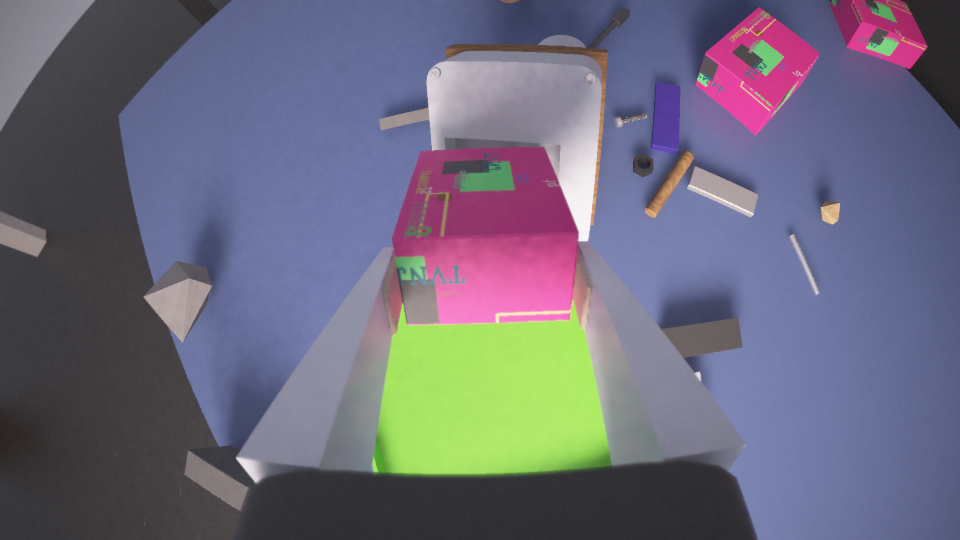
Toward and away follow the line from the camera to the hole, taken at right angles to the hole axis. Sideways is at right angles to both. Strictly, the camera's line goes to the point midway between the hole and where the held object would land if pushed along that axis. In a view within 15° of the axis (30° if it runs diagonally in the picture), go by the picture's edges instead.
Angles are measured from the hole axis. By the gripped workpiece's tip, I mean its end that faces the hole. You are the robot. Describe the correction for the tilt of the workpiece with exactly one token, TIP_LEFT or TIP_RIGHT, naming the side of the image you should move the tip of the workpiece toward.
TIP_RIGHT
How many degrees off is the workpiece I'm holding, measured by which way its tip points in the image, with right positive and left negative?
-13°
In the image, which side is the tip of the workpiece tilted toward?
Left
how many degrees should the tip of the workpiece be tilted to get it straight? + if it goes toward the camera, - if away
+9°
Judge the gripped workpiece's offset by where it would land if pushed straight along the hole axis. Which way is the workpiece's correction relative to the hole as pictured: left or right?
Right
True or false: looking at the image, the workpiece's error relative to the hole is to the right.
False
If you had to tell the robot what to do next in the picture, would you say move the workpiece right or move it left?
I'd say move it right.
